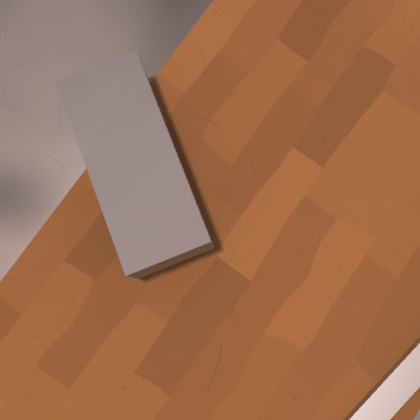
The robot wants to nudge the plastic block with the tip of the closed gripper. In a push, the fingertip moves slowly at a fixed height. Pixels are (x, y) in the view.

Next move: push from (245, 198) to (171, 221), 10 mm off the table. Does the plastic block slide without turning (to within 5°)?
No.

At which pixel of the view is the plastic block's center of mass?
(137, 167)
